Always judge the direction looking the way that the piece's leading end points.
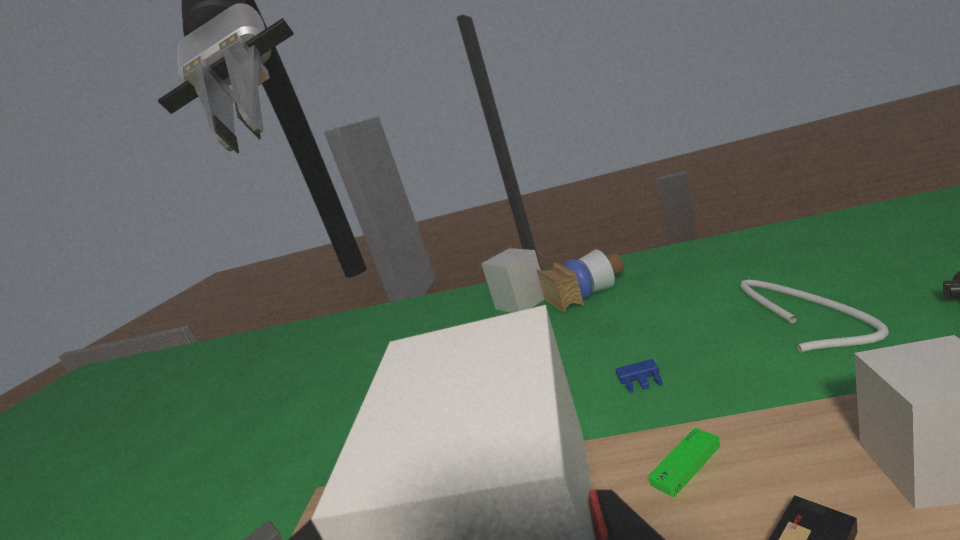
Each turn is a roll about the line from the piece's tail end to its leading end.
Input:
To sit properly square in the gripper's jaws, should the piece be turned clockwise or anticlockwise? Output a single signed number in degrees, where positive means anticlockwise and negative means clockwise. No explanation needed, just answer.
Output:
-17
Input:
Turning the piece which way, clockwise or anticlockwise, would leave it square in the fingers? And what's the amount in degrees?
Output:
clockwise, 17°
